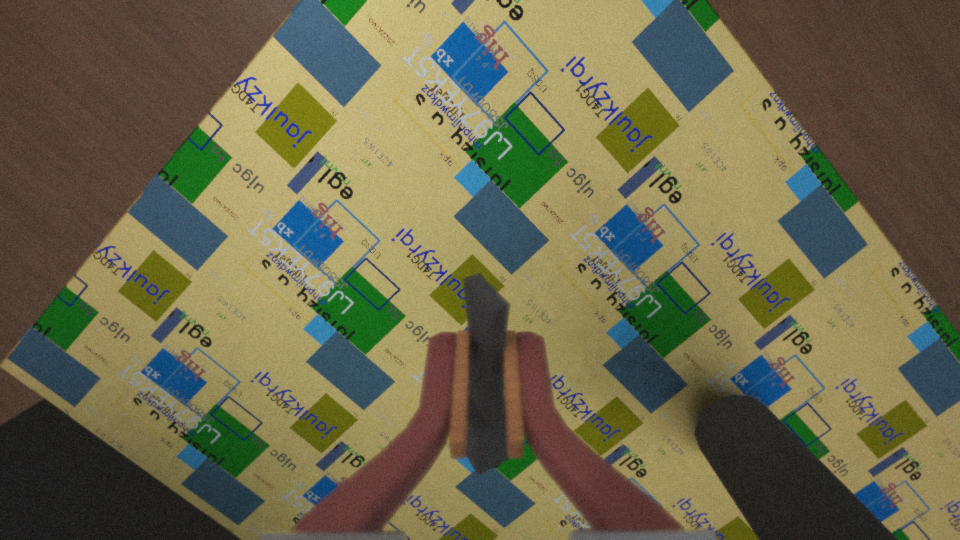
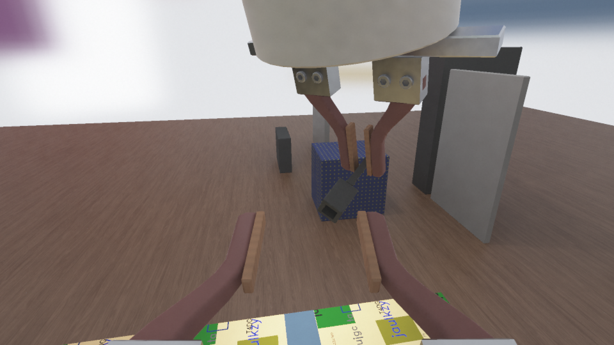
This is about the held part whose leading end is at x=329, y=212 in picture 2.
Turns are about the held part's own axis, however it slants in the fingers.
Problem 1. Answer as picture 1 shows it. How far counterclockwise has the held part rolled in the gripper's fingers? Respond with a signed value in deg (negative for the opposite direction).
30
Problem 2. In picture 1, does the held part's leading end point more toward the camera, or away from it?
away
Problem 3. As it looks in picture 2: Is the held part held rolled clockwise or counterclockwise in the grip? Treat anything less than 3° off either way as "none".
clockwise
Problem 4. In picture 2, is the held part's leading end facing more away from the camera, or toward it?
toward
